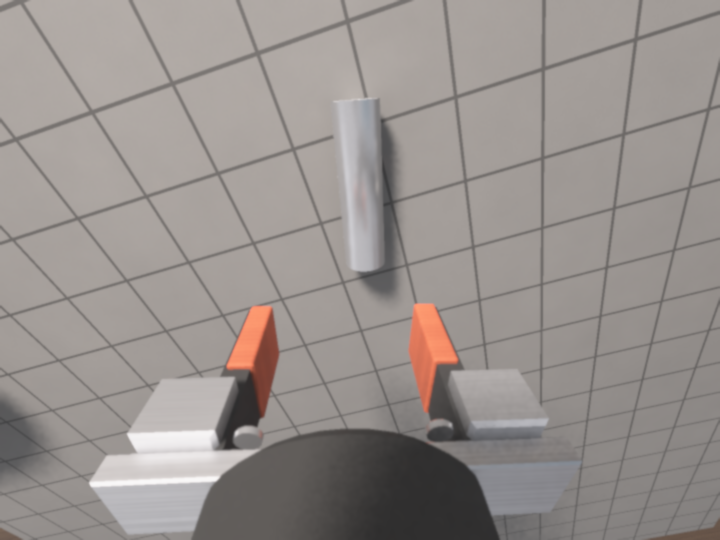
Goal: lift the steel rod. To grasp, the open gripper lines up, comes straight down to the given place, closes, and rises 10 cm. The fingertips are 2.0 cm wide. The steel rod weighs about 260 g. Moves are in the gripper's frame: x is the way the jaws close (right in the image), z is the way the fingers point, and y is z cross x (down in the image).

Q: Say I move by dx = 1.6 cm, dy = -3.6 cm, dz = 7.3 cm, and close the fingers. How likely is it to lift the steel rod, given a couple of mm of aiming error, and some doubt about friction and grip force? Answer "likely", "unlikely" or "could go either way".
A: likely
